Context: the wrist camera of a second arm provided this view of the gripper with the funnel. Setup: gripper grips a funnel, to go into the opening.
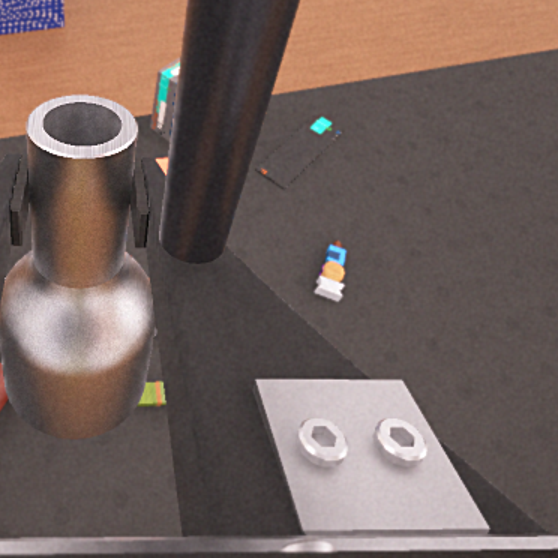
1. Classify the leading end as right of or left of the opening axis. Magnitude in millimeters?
right, 20.3 mm
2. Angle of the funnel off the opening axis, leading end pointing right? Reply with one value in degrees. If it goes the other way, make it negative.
0
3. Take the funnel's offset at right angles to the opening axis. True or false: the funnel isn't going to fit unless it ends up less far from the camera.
False
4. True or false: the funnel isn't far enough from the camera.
True
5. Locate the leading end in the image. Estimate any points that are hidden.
(192, 238)
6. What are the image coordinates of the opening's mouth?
(82, 123)
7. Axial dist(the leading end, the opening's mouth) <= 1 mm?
yes
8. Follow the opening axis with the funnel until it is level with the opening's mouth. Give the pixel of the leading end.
(191, 239)
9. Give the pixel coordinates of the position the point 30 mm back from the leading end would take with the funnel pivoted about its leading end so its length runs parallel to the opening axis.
(230, 56)
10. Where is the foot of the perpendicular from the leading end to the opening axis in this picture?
(82, 122)
